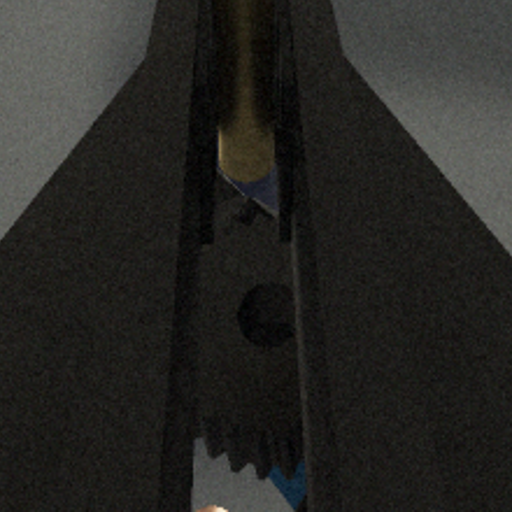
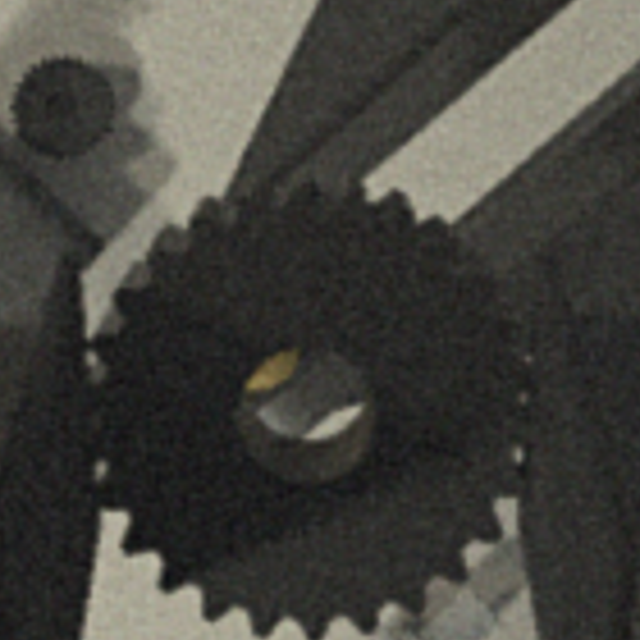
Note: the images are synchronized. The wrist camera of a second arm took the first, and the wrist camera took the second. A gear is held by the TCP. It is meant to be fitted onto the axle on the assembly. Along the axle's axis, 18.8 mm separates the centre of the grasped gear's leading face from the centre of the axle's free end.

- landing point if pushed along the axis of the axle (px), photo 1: (268, 185)
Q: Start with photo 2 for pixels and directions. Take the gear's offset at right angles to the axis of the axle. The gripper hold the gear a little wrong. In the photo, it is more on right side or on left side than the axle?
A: Right side
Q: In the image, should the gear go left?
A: Yes
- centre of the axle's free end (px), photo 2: (257, 348)
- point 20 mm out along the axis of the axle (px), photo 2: (248, 382)
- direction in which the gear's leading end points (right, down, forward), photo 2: [-0.01, -0.03, 1.00]
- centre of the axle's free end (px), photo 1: (247, 165)
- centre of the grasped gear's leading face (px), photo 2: (308, 378)
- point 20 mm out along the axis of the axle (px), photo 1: (249, 299)
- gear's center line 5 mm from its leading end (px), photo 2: (308, 401)
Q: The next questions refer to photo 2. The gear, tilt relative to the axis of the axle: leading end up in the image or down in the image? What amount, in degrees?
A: 8° up
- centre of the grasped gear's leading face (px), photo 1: (269, 313)
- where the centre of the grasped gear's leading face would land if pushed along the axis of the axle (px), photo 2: (306, 347)
